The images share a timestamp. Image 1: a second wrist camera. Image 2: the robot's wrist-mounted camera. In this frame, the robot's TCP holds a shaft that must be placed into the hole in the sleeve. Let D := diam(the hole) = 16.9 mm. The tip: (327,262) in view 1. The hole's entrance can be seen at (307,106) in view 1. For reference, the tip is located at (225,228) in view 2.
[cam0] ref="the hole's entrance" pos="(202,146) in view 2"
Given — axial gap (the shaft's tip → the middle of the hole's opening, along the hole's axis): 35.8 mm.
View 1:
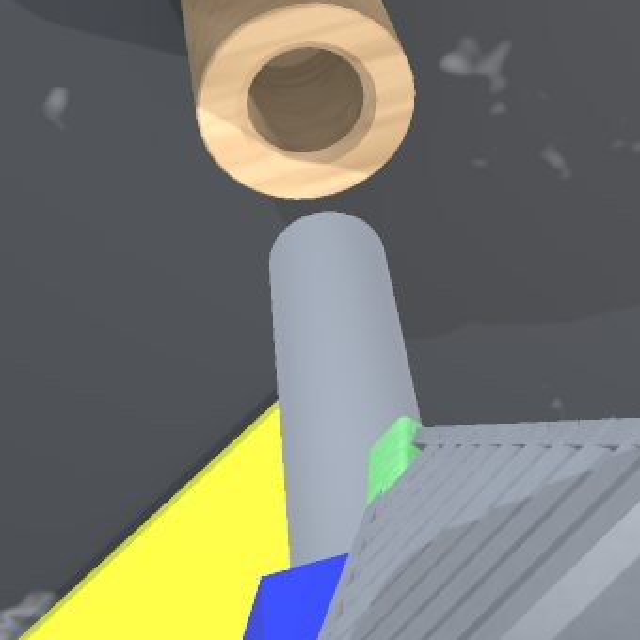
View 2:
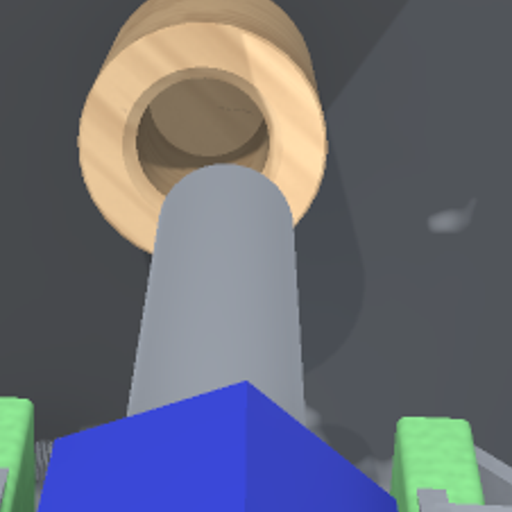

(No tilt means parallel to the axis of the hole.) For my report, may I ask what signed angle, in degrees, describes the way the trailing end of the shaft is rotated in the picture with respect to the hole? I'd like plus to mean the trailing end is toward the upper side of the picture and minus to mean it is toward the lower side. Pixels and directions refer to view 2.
-5°
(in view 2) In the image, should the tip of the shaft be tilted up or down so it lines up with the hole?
down
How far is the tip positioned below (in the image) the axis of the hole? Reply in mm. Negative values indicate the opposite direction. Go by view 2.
0.5
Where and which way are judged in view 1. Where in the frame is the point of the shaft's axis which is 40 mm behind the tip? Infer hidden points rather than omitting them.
(357,477)
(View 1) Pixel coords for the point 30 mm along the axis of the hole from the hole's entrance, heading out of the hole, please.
(339,218)
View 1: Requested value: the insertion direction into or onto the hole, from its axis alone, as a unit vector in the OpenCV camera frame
[-0.16, -0.53, 0.83]
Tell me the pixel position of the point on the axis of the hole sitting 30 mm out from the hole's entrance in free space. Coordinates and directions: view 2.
(195,208)
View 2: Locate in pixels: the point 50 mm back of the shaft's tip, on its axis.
(213,468)
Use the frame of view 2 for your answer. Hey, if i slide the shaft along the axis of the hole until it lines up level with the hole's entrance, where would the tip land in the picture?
(229,150)
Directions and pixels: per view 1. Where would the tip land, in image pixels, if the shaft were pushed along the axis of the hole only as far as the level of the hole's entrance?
(291,123)
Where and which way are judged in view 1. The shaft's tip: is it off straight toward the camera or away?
Away, by 4°.
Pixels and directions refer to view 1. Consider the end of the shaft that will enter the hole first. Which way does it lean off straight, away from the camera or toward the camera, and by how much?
Away from the camera, 4°
